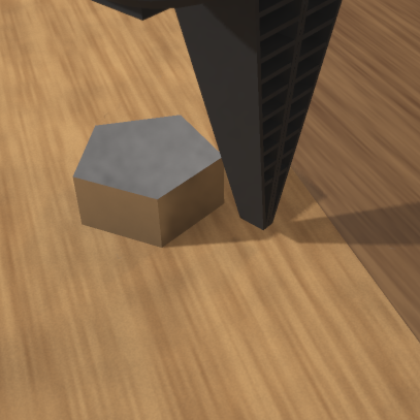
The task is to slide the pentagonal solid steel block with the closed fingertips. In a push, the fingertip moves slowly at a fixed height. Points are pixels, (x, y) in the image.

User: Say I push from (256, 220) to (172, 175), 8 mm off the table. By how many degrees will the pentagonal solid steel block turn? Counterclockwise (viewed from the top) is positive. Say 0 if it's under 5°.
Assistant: 17

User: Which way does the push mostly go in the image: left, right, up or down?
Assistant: left
